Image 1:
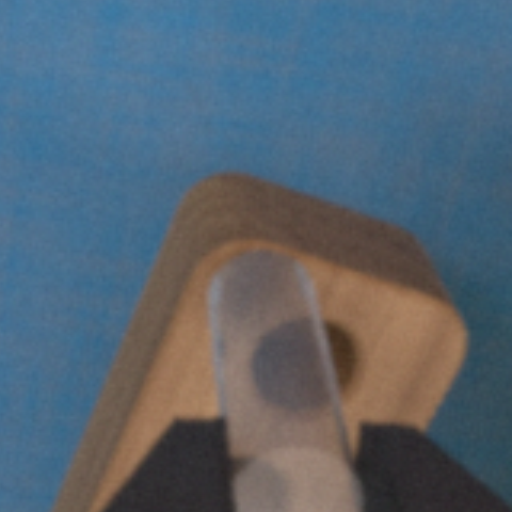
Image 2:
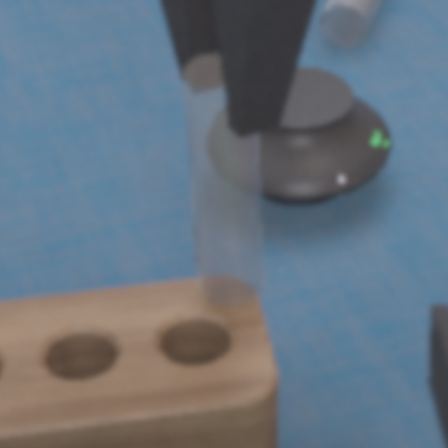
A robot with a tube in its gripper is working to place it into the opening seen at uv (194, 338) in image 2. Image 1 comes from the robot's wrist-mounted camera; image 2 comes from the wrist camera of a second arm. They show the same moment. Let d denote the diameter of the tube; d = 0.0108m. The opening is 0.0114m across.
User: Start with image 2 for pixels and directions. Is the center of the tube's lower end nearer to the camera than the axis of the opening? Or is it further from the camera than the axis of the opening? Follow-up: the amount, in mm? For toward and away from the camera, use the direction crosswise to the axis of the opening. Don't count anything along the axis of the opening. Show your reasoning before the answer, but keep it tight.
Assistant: Image 2: leading end at (230, 288), opening at (194, 338)
Image 1: leading end at (260, 295), opening at (304, 369)
Let g be the gap along the axis, d the offset away from image 2's camera, and s the offset to the right in image 2
s ≈ 6.3 mm
In image 2 it looks 7.8 mm out along the axis: 0.74 g + 0.67 d - 0.01 s = 7.8
In image 1 it looks -8.5 mm out along the axis: 0.49 g - 0.61 d - 0.62 s = -8.5
Solving: g = 2.2 mm, d = 9.3 mm
Answer: Further, 9.3 mm
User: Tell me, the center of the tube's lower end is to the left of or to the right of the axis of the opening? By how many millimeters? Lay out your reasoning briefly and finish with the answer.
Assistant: Leading end at (230, 288), opening at (194, 338)
Gap along the axis ≈ 2.2 mm
Pushed straight in, it lands at (231, 298)
Its miss has a component of 38.9 px to the right
Scale that way ≈ 6.16 px/mm
Offset = 38.9 / 6.16 = 6.3 mm
Answer: Right, 6.3 mm
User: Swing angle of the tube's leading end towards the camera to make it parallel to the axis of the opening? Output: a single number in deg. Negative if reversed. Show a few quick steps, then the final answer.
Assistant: Leading end at (230, 288)
30 mm back along its center line: (222, 130)
If it were straight, that would be at (224, 136)
The difference has a component of 5.7 px further from the camera
At about 3.79 px/mm, that's 5.7 / 3.79 = 1.5 mm
Its tail end leans asin(1.5 / 30) = 3° that way, so its leading end points nearer to the camera
Answer: -3
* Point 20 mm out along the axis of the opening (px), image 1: (333, 467)
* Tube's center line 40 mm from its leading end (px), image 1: (294, 504)
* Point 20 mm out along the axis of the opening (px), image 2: (188, 240)
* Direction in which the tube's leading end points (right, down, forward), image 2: [0.02, 0.77, 0.63]
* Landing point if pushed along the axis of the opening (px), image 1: (257, 286)
